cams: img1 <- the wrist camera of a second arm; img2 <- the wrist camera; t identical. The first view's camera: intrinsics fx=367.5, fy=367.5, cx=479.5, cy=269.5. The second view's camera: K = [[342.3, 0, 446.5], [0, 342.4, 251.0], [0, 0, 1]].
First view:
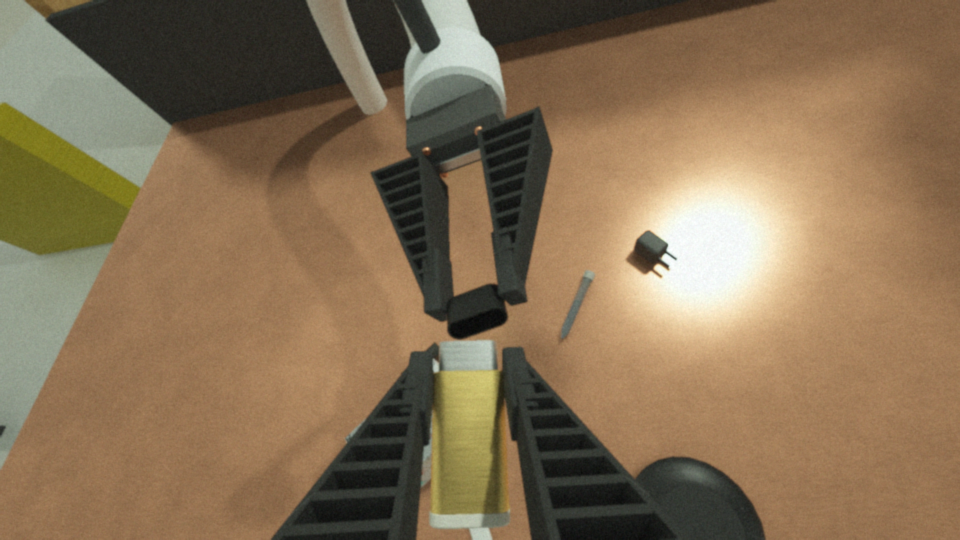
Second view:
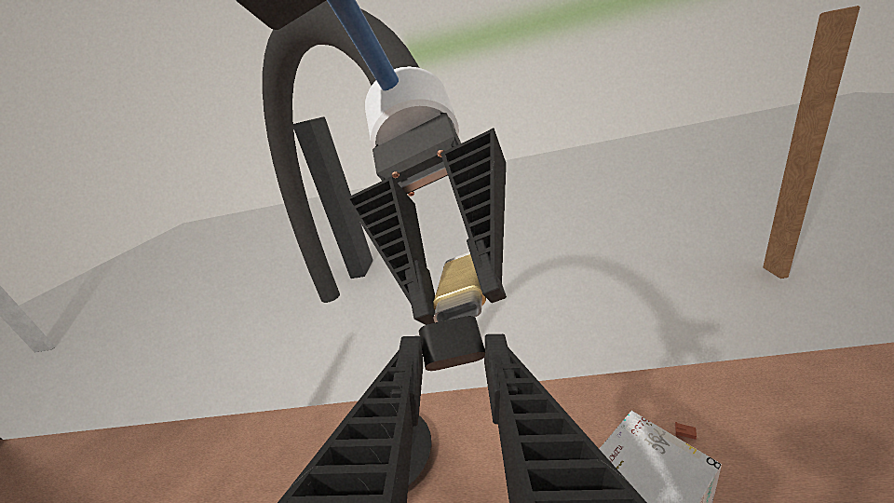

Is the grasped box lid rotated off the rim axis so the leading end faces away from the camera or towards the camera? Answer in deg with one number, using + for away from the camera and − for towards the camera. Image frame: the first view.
-36.7
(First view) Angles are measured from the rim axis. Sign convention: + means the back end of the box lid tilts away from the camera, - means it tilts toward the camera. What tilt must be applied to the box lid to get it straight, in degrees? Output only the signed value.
-36.7
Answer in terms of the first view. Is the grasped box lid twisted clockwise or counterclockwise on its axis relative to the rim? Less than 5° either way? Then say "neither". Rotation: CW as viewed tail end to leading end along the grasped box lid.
Clockwise
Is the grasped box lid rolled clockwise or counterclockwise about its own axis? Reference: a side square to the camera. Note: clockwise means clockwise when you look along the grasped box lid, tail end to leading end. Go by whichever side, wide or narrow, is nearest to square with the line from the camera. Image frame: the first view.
Clockwise
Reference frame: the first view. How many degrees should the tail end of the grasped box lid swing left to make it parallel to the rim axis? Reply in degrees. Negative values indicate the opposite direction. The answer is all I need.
-3.3
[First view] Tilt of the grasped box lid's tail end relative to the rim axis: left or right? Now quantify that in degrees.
Left, 3.3°
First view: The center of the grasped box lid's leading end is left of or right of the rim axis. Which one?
Right
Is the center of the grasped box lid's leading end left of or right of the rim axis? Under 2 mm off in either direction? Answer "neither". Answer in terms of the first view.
Right
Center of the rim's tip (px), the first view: (468, 342)
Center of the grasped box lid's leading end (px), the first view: (477, 324)
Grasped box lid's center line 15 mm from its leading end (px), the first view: (475, 304)
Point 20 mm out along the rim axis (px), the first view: (467, 300)
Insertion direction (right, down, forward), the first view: [0.02, 0.94, -0.35]
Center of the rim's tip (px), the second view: (457, 314)
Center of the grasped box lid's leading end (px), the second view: (447, 325)
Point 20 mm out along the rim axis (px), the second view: (453, 336)
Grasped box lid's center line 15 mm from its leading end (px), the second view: (454, 354)
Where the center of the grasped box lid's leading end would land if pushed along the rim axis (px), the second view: (449, 316)
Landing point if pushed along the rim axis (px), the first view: (477, 342)
